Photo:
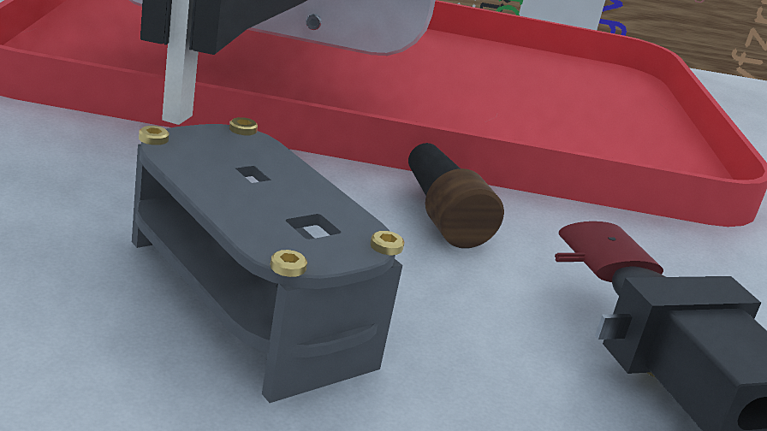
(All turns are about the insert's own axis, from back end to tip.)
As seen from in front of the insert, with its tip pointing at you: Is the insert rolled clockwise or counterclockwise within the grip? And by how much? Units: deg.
10° counterclockwise
